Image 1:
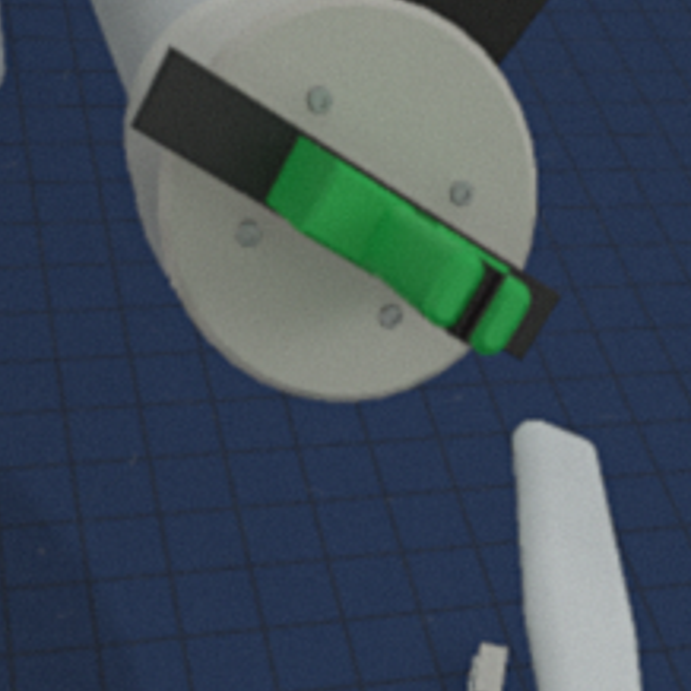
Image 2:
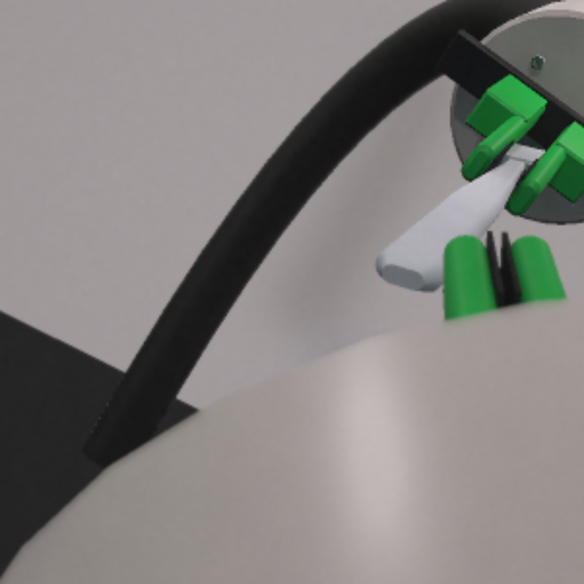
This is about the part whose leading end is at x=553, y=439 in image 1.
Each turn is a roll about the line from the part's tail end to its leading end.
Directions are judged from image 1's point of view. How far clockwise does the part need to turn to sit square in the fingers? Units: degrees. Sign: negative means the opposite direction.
-23.2
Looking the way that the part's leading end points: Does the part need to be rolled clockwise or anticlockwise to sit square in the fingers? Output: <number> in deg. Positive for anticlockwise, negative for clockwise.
23.2
